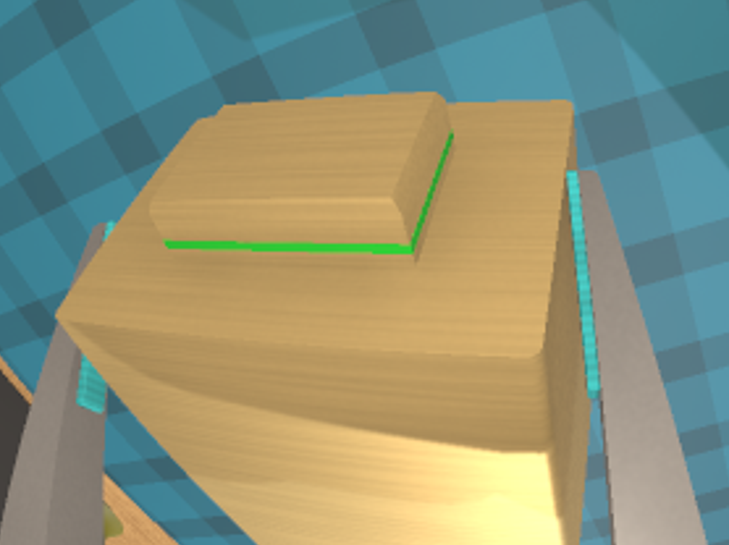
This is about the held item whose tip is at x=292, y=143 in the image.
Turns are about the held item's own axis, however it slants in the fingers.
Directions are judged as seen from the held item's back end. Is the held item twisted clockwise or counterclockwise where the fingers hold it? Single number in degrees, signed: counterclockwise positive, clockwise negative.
+8.3
